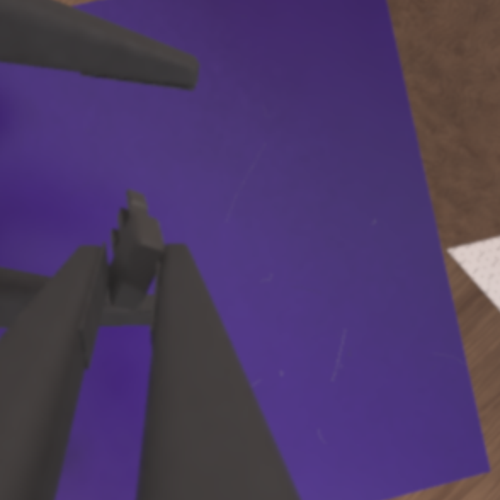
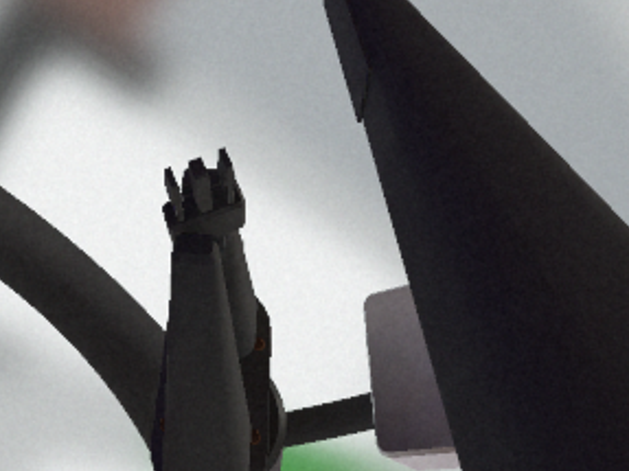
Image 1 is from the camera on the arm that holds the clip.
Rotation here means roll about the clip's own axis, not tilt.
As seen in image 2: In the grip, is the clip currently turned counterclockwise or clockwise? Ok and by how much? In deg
26.1° counterclockwise
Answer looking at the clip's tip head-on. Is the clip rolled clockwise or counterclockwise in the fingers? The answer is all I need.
counterclockwise
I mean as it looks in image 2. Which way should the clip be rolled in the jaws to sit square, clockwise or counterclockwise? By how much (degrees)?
26.1° clockwise
